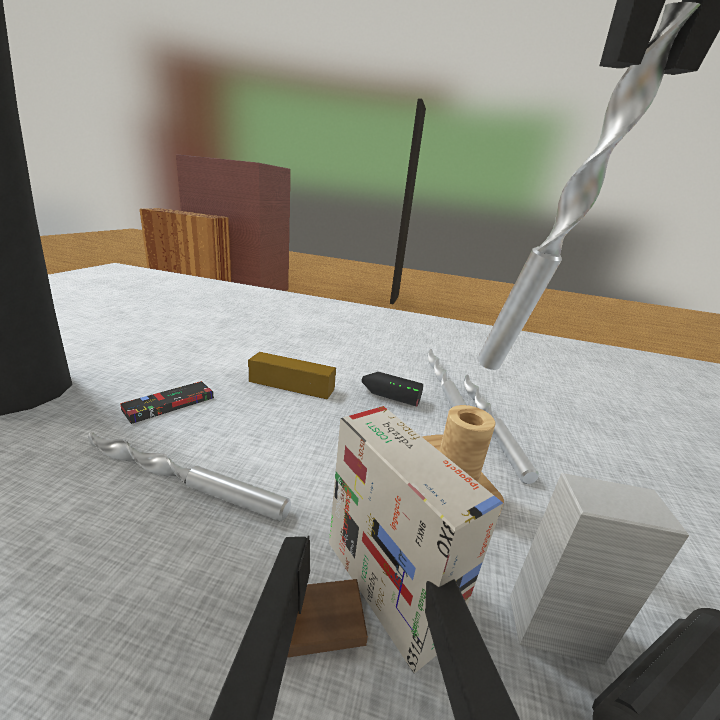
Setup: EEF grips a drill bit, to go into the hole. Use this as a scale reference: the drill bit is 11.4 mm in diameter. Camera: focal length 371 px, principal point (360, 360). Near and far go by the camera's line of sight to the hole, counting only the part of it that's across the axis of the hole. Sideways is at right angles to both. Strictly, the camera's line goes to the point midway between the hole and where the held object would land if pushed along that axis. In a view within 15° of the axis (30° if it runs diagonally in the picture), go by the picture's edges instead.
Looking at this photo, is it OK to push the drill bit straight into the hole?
Not yet. Swing the drill bit's tail end 11° to the left and 11° away from the viewer, pivoting on its bottom. Shift the drill bit 0.8 mm to the left and 2.7 mm away from the viewer. Then slide it straight in.
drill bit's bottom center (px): (487, 363)
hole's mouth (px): (471, 417)
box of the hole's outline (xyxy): [459, 410, 484, 423]
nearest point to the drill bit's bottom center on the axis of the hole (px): (486, 361)
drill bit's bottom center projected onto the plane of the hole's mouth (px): (472, 419)
